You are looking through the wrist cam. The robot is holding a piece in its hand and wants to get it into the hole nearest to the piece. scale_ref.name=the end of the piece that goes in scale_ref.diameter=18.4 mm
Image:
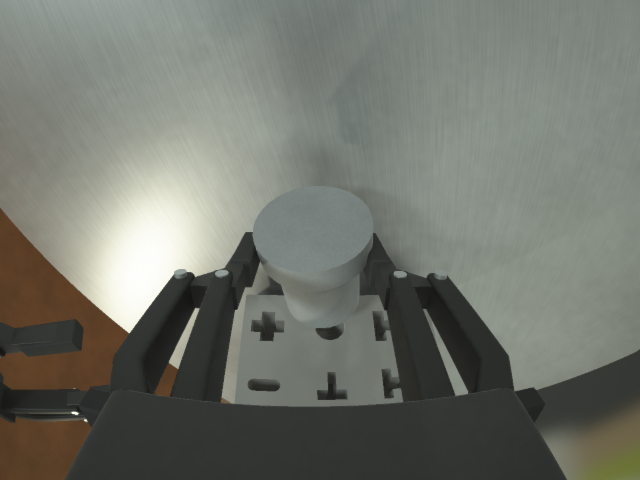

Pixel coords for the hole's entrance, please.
[329, 326]
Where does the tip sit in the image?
[326, 318]
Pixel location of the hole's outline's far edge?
[331, 314]
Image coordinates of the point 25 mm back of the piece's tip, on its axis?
[322, 295]
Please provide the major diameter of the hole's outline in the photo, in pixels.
29
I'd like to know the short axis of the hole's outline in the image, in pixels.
25
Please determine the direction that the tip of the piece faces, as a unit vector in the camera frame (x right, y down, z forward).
[0.09, 0.69, 0.72]
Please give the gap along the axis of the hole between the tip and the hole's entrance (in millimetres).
19.5
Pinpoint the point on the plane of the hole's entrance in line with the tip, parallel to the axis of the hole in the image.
[324, 333]
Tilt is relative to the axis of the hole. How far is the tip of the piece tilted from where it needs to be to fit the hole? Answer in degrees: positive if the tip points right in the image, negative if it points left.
+7°
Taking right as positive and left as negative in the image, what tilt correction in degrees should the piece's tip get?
-7°
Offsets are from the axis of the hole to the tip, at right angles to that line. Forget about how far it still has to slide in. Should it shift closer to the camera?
No
